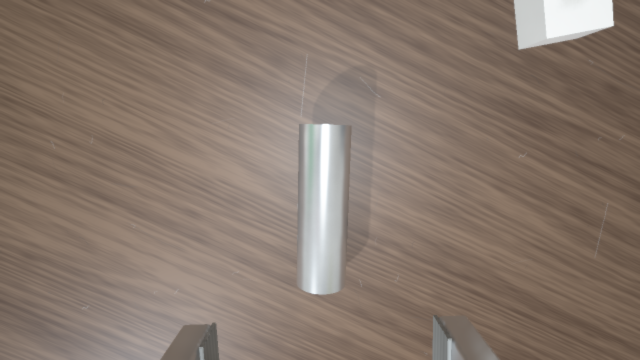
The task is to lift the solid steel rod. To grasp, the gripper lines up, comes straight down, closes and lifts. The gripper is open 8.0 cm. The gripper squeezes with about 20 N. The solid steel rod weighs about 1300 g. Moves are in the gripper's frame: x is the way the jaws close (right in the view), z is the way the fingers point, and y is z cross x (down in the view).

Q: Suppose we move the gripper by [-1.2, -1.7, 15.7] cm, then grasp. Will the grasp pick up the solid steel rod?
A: Yes
